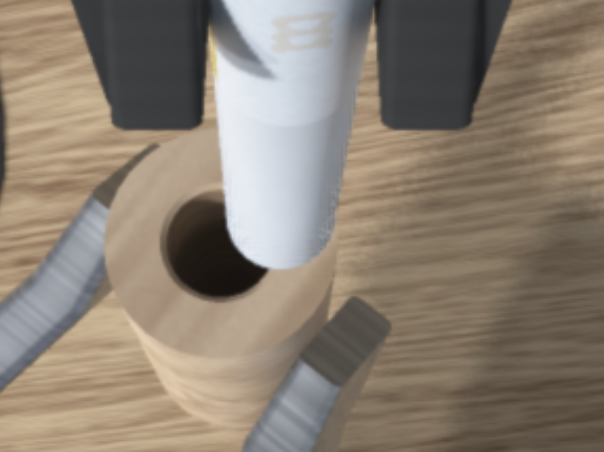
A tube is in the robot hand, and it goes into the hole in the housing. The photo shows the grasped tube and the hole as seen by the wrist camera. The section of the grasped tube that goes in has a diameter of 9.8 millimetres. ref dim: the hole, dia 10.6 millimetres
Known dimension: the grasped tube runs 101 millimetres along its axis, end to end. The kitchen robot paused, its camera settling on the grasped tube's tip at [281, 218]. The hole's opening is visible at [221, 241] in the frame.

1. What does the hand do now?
Shift the tube 5.7 mm to the left. Then slide it straight in.
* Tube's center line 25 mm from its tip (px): [284, 148]
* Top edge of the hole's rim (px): [221, 188]
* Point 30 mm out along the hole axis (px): [208, 168]
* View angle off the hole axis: 11 degrees
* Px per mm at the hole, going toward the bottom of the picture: 10.3
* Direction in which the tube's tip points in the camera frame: [-0.03, 0.28, 0.96]
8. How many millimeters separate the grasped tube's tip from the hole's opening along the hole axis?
Unclear when looking along the axis: about 0 to 18 mm. A look from the side would help.
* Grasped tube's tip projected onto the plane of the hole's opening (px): [281, 238]
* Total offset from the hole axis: 5.7 mm
